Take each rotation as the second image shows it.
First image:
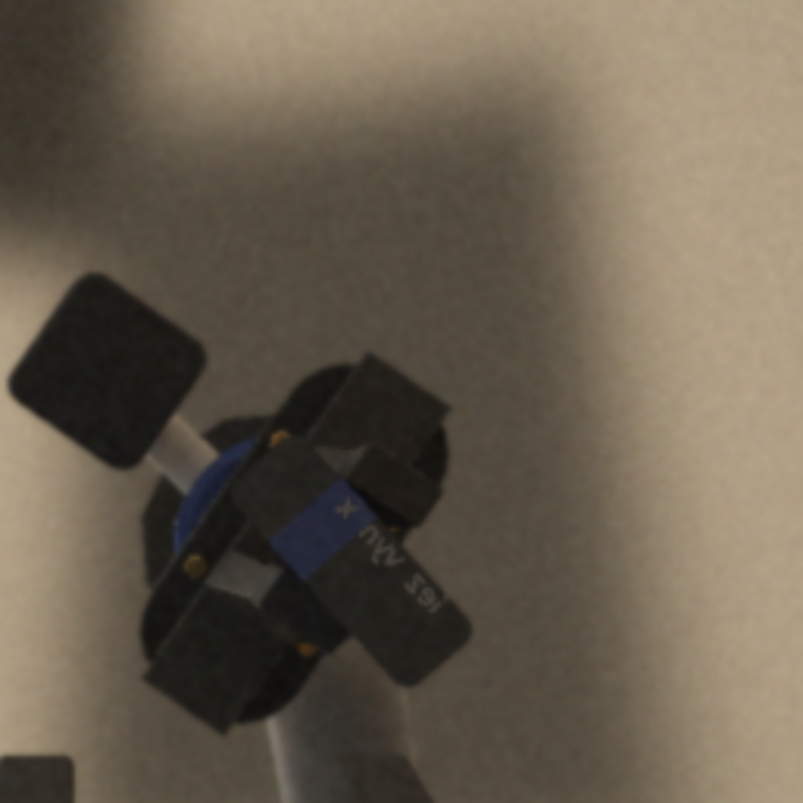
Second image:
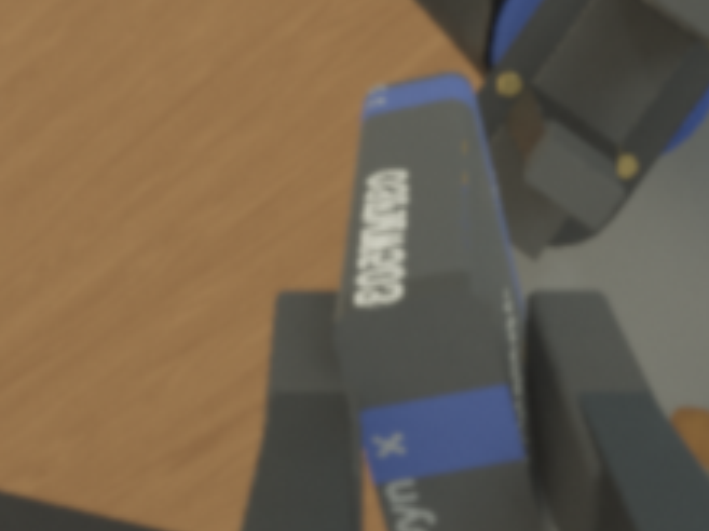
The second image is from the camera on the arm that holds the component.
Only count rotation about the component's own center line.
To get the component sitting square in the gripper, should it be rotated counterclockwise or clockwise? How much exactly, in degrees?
14° clockwise
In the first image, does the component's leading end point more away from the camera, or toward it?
Toward
